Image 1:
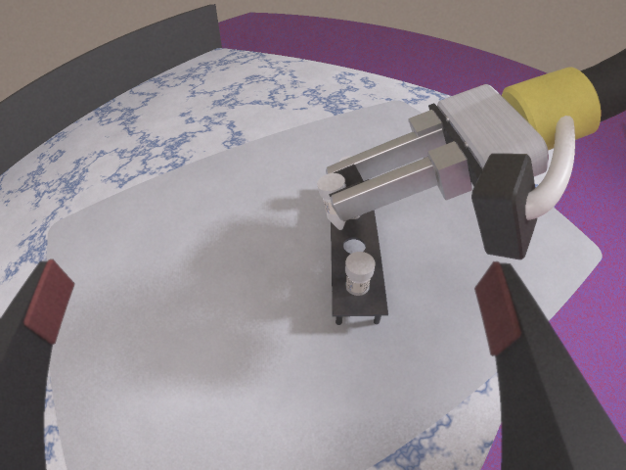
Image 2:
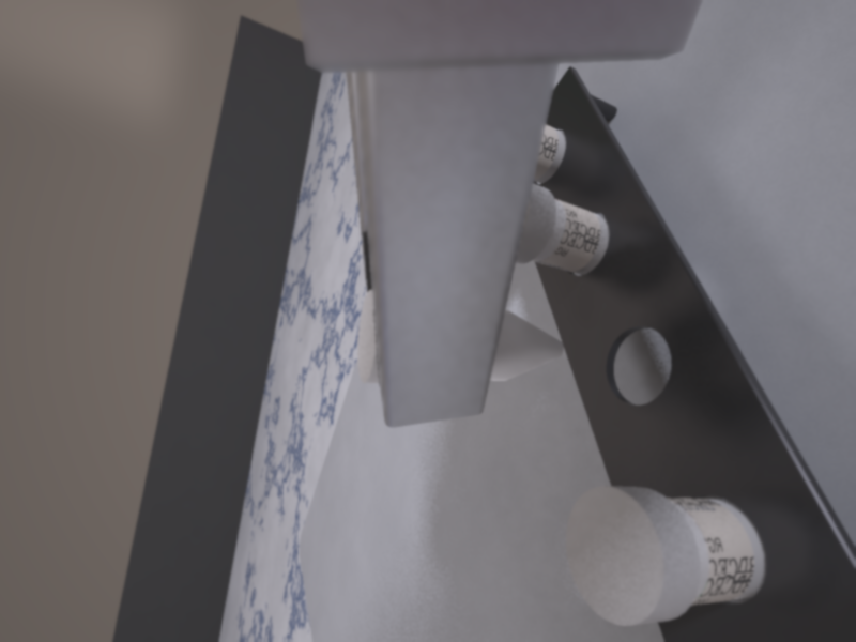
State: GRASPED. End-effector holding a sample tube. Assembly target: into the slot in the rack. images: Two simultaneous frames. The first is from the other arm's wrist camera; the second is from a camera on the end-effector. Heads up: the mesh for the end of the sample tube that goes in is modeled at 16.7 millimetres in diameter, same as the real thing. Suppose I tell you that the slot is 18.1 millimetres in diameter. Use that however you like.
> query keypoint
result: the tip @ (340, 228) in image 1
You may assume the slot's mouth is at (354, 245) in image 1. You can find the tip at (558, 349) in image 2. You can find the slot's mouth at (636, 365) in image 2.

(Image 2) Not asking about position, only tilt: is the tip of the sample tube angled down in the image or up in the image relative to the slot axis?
up
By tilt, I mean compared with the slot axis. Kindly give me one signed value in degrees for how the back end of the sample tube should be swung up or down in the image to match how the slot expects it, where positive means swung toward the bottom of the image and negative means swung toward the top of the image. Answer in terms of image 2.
-6°
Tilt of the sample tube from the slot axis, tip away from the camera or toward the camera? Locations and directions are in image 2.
toward
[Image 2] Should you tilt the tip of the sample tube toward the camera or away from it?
away
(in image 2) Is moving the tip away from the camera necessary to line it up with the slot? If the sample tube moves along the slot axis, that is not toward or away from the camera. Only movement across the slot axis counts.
no
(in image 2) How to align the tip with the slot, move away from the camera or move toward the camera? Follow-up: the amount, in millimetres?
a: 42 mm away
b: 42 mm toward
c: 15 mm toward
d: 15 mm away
c
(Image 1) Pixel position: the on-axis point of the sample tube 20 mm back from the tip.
(336, 210)
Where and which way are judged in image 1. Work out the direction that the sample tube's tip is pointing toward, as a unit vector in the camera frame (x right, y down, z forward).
[0.20, 0.66, 0.73]
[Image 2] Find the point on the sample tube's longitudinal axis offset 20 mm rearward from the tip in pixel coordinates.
(484, 344)
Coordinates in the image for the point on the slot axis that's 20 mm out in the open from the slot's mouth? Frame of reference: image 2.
(570, 352)
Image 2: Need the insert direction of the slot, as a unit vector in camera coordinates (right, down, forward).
[0.88, 0.18, 0.45]
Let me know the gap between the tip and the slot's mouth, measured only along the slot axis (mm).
10 mm
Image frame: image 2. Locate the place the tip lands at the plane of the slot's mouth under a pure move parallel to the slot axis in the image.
(589, 355)
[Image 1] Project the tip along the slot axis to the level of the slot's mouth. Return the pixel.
(340, 236)
